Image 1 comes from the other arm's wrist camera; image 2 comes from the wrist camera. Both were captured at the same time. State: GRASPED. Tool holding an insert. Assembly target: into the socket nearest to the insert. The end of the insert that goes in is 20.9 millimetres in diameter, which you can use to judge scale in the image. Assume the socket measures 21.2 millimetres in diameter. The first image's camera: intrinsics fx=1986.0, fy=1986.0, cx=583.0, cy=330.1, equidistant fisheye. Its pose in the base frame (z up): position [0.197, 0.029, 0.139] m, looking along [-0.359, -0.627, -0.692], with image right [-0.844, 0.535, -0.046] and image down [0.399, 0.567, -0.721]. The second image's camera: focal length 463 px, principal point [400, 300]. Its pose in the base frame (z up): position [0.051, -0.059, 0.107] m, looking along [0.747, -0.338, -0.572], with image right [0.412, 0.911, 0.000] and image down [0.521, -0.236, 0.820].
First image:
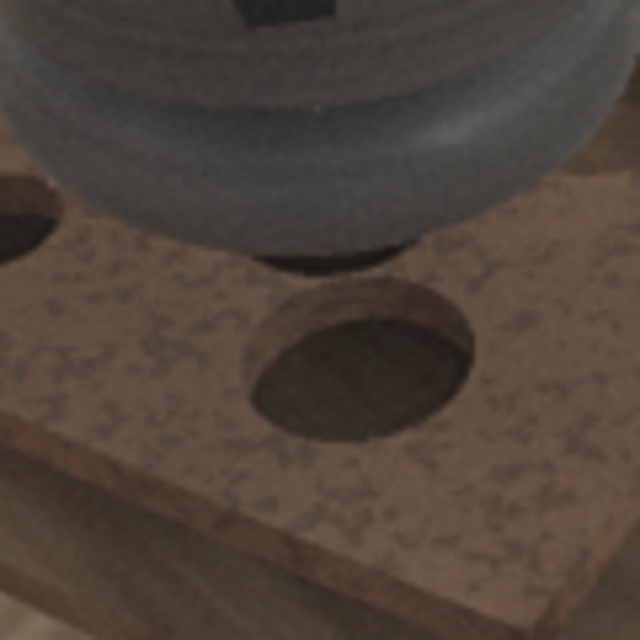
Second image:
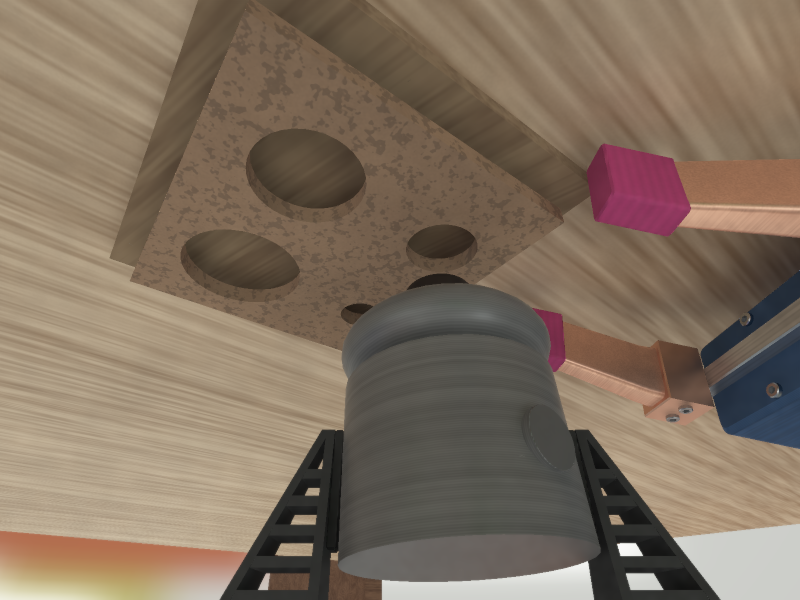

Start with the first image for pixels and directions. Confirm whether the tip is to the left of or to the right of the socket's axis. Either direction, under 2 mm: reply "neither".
neither
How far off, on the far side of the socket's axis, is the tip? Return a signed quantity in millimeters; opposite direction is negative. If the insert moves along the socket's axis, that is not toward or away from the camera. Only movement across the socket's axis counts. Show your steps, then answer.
The first image: tip at [329, 200], socket at [356, 356]
The second image: tip at [438, 295], socket at [441, 249]
Let g be the gap along the axis, d the offset away from the first image's camera, and s the offset to the right in the first image
s ≈ -0.1 mm
In the first image it looks 13.2 mm out along the axis: 0.72 g + 0.69 d = 13.2
In the second image it looks -1.8 mm across the axis (right is positive): -1.0 d + 0.05 s = -1.8
Solving: g = 16.6 mm, d = 1.8 mm
Answer: 1.8
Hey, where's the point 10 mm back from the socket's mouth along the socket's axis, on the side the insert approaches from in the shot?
[342, 272]
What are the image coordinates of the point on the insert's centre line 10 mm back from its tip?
[320, 108]
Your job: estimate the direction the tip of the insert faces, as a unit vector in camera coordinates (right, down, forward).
[-0.02, 0.70, 0.71]
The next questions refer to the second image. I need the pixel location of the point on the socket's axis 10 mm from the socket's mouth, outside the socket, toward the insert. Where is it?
[443, 276]
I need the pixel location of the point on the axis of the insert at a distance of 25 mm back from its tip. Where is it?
[446, 375]
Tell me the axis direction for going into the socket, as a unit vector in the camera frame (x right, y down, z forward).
[0.00, -0.82, 0.57]
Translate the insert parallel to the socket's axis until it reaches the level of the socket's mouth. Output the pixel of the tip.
[435, 250]
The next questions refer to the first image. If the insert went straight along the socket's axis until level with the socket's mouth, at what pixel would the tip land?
[353, 342]
